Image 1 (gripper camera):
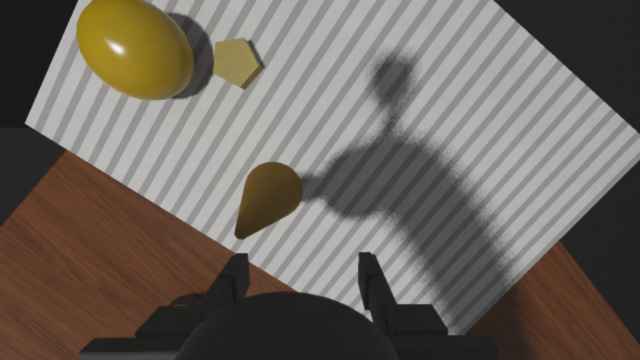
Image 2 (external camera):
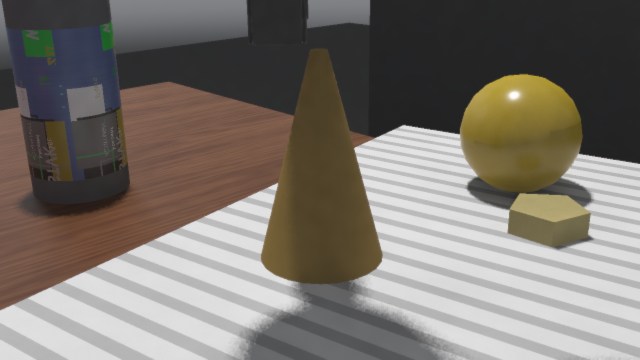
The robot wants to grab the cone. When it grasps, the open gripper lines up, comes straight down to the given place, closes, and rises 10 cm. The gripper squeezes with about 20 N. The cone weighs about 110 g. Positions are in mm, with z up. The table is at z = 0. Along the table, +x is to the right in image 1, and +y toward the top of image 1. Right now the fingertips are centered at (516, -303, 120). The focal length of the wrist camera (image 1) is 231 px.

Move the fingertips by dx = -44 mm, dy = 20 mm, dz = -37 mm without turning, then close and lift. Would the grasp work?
Yes
